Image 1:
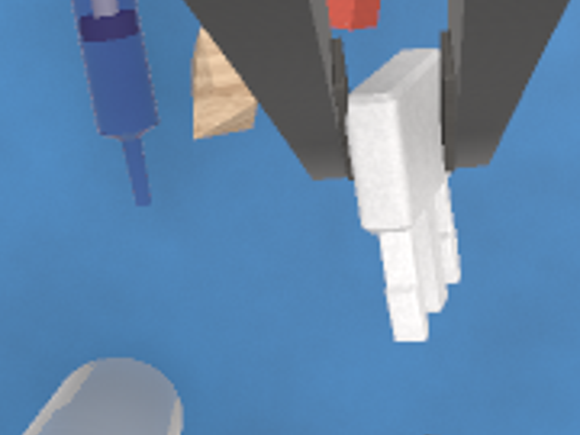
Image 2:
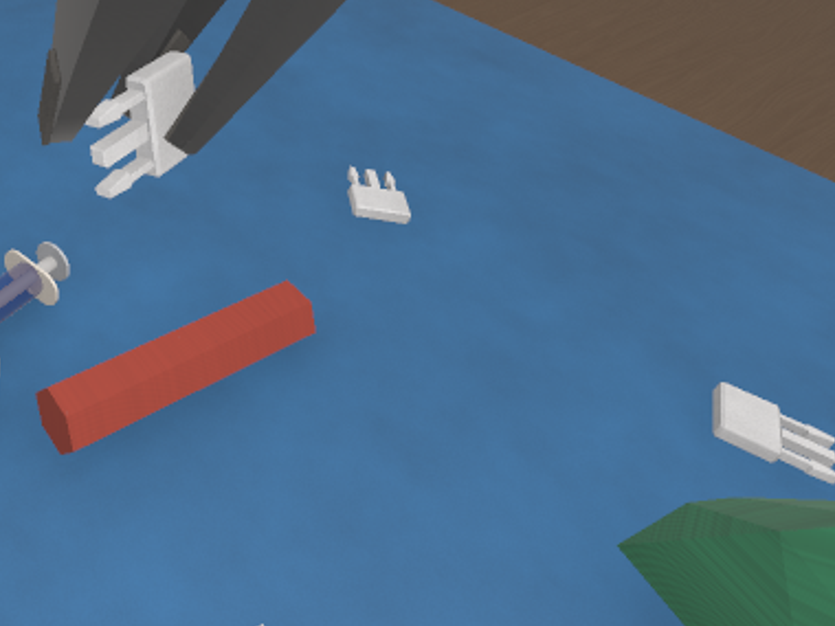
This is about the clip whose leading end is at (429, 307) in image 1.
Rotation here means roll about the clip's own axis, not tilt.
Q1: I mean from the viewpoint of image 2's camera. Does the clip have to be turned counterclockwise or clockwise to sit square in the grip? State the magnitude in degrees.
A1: 18° clockwise
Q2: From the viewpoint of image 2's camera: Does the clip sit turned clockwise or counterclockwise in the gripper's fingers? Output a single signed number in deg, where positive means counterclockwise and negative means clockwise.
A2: 18
